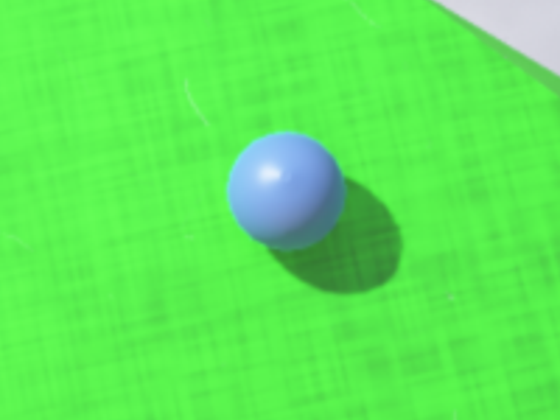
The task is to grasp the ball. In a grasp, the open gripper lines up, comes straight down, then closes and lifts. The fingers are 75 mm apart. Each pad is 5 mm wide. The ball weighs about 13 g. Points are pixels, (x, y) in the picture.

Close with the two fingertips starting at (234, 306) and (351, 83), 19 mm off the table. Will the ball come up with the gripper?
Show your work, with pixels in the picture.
Way in: clear.
The fingers overlap it by 15 mm from their tips.
Width at the pads: 33 mm
Once gripped, the pads press on it about 10° from head-on.
Weight: about 13 g
Center of mass: (286, 191), 2 mm horizontally from the middle of where it's gripped
The pads can hold that.
Answer: Yes
